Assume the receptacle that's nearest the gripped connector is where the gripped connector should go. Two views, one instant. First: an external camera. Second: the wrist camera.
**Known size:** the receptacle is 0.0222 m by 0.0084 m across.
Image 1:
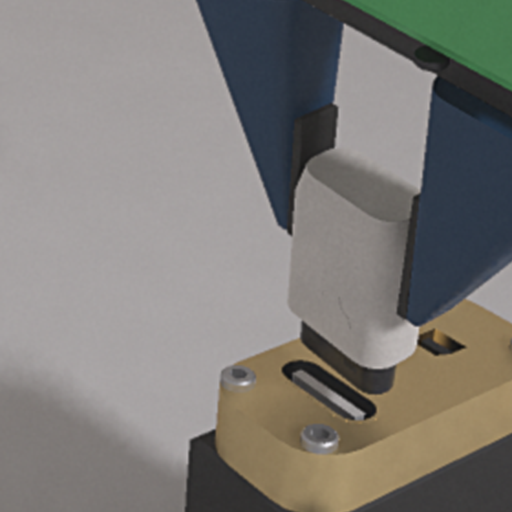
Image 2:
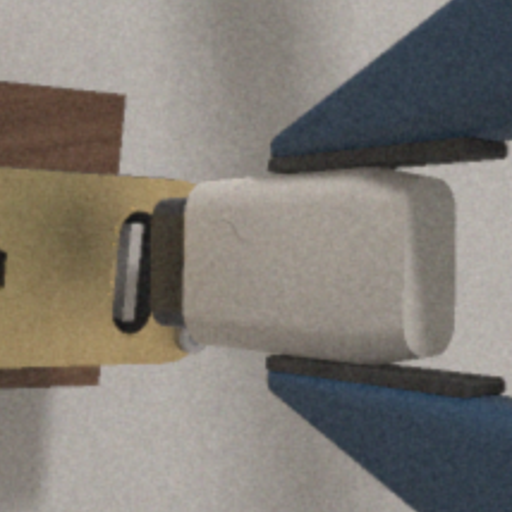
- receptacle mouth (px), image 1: (328, 389)
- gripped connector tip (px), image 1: (346, 359)
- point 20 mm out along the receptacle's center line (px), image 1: (339, 299)
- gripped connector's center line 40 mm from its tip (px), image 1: (365, 185)
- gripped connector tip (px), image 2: (166, 262)
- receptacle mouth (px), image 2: (135, 273)
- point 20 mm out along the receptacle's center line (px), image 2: (218, 291)
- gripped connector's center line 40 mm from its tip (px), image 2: (426, 266)
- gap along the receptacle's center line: 8.2 mm
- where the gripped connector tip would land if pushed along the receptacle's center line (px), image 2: (134, 256)
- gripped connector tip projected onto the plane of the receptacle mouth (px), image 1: (341, 396)
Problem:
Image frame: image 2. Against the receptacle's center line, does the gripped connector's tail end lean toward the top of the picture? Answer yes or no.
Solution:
yes
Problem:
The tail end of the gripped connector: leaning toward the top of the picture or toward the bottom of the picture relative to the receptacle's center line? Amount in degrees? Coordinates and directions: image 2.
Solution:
up, 8°
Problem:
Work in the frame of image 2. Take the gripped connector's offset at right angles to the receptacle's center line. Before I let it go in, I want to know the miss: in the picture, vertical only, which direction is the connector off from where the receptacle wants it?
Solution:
Up
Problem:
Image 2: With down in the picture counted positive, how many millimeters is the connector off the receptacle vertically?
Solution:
-2.8 mm
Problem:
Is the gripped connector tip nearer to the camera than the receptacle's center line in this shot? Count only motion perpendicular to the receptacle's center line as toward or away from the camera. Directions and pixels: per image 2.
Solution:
yes
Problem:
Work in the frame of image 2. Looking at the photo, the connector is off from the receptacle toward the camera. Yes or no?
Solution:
Yes
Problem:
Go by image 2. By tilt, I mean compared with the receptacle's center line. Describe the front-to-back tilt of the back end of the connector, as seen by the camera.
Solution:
Leaning away from the camera
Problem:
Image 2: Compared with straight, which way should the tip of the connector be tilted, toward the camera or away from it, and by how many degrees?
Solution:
Away from the camera, 7°
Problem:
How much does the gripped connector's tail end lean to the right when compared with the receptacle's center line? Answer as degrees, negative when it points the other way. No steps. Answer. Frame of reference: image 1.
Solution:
-1
